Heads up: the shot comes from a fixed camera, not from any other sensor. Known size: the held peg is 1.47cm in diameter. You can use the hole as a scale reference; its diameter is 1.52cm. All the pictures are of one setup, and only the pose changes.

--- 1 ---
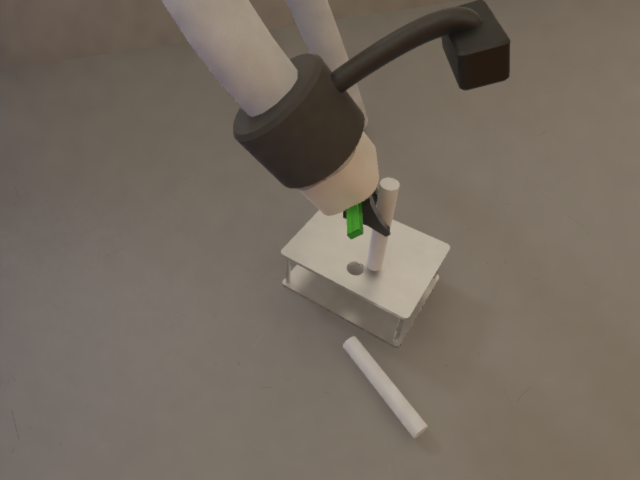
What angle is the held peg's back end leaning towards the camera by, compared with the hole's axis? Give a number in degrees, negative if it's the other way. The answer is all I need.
0
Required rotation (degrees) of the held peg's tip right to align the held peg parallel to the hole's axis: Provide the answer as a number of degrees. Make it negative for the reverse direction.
0
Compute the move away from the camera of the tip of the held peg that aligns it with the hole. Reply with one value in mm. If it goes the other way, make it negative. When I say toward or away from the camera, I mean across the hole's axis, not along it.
-4.2
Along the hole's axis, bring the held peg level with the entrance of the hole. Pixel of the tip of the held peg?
[373, 267]

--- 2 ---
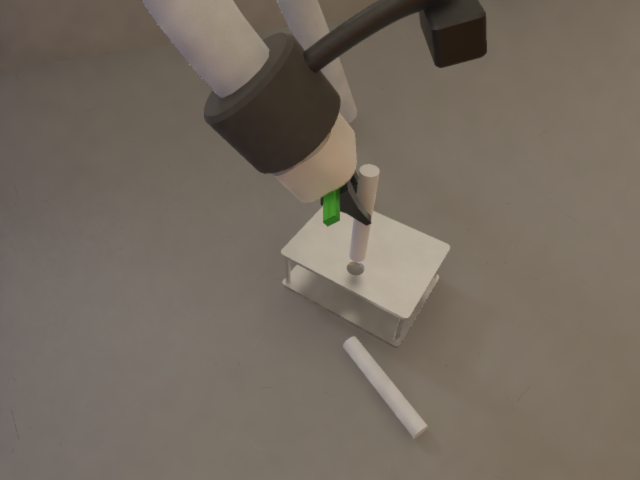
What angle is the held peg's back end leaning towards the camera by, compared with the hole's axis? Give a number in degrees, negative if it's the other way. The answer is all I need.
0
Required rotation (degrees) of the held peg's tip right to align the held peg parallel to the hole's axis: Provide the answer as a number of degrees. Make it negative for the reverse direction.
0
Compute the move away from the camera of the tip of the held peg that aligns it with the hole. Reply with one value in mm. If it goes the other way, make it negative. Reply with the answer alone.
0.0
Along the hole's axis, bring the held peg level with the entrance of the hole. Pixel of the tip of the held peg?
[355, 268]

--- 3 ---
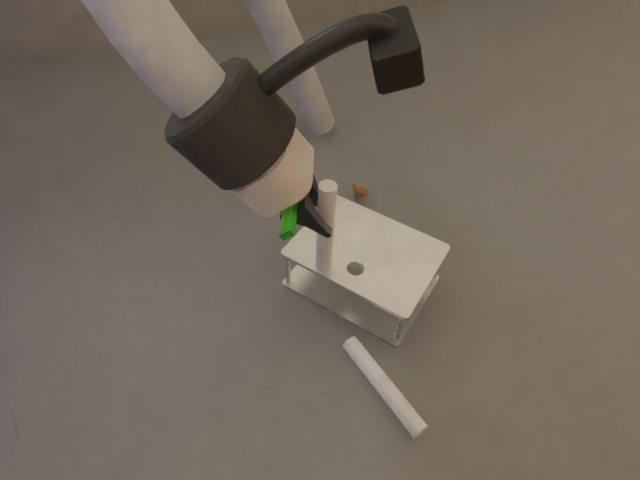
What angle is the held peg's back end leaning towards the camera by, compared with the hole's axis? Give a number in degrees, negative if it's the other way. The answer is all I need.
0
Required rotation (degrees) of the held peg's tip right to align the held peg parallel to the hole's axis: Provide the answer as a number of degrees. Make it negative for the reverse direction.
0
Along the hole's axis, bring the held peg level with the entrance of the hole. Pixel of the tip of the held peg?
[323, 265]

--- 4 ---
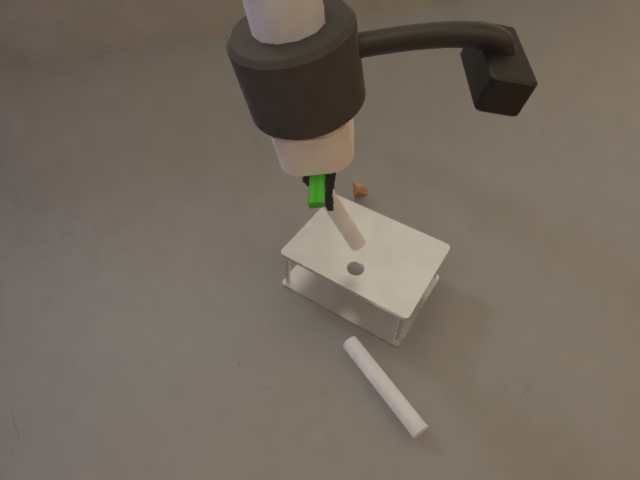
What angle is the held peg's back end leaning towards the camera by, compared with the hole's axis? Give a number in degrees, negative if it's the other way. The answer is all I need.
-3
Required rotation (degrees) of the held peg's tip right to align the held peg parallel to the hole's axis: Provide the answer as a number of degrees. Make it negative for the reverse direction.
-32
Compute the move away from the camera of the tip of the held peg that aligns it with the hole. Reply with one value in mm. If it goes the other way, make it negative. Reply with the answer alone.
-3.1
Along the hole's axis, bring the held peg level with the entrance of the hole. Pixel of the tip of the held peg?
[355, 265]

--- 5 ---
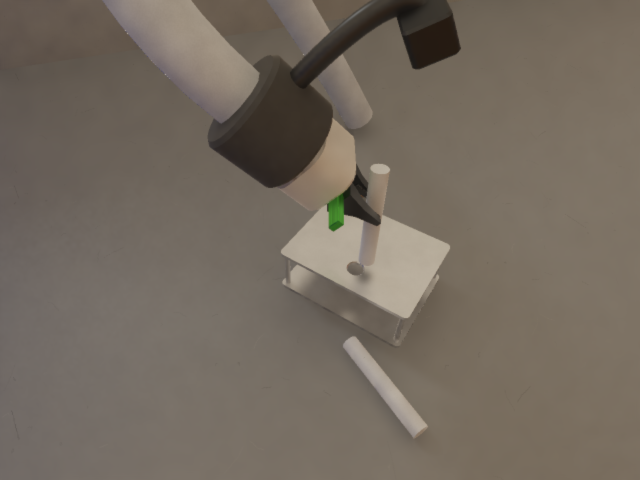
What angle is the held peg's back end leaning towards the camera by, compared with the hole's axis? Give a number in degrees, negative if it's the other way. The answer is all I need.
-6
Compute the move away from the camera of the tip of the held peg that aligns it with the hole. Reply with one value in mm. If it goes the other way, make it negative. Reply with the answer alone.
-1.9
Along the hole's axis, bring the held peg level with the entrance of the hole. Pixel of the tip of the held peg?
[365, 268]

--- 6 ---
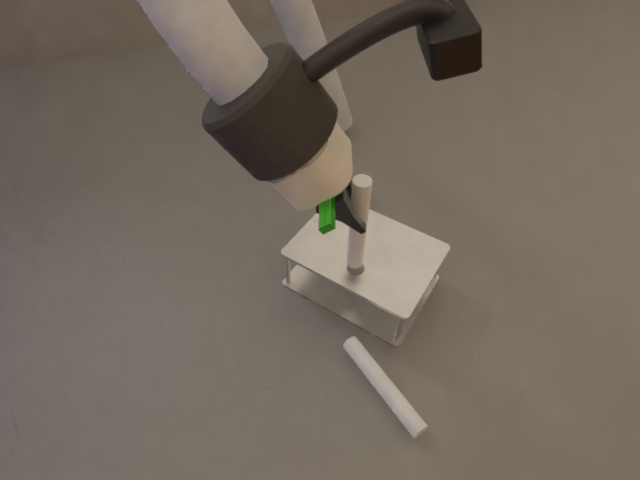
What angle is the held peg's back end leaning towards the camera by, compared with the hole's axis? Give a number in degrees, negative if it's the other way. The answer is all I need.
+1
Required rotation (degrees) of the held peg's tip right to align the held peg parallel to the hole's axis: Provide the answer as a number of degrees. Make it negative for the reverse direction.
-2
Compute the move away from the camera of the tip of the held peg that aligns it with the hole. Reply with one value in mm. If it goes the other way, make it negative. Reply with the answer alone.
+1.9
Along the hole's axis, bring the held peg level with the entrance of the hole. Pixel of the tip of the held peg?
[353, 269]
